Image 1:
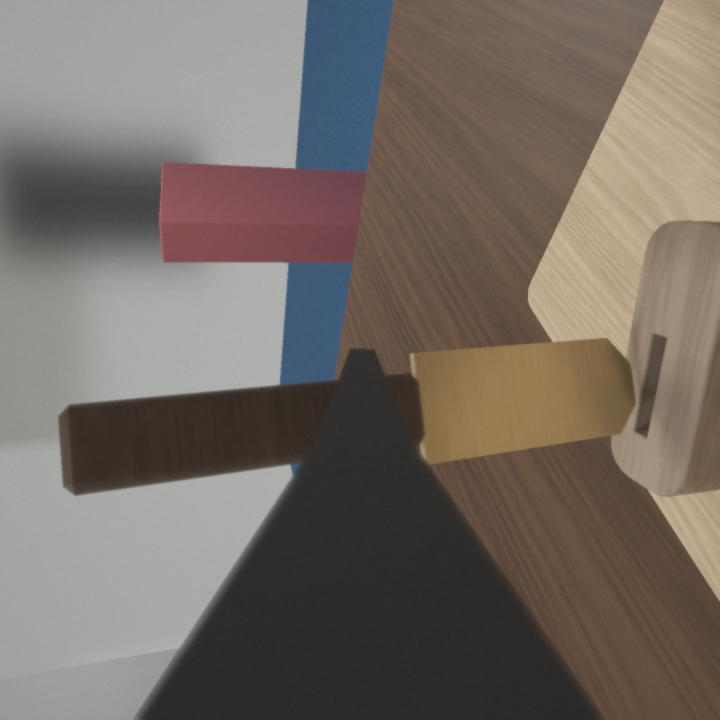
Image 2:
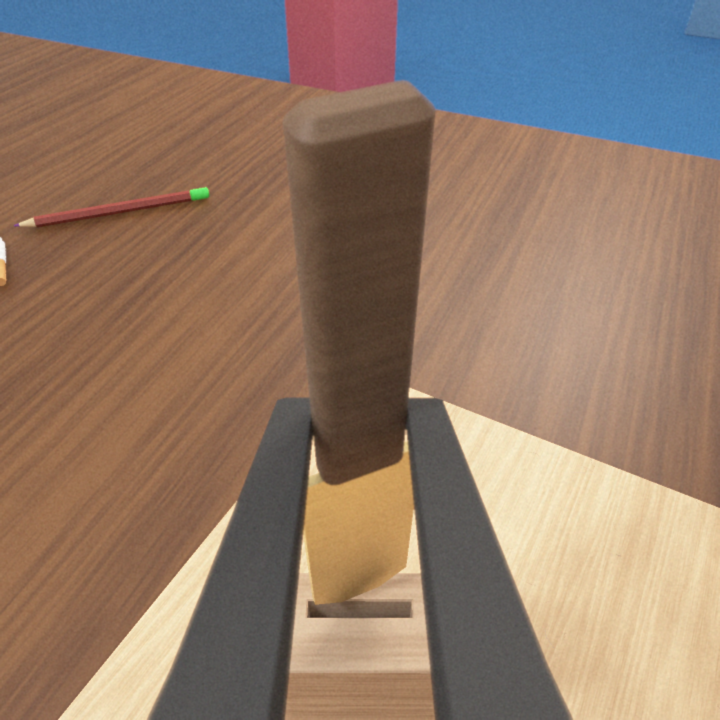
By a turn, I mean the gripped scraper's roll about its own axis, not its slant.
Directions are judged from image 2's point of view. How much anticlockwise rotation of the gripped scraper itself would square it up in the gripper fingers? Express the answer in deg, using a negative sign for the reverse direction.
-22.7
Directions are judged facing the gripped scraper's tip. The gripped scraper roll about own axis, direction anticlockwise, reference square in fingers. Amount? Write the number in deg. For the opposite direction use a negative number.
-22.7
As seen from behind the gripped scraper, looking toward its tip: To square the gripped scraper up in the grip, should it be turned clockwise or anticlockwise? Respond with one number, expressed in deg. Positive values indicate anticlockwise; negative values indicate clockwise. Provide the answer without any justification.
-22.7
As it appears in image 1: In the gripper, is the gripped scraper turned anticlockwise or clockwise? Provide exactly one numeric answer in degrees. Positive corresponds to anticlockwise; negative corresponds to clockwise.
+22.7
